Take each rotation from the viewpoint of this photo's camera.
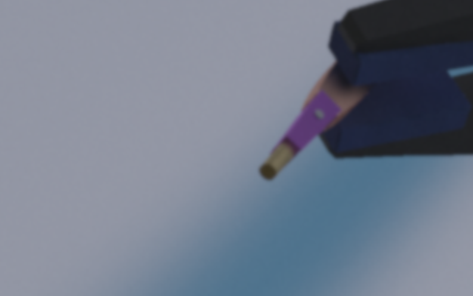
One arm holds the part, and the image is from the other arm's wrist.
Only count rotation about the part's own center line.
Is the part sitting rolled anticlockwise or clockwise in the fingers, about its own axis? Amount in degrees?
clockwise, 21 degrees

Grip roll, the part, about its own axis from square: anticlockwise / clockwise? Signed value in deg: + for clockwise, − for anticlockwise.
21
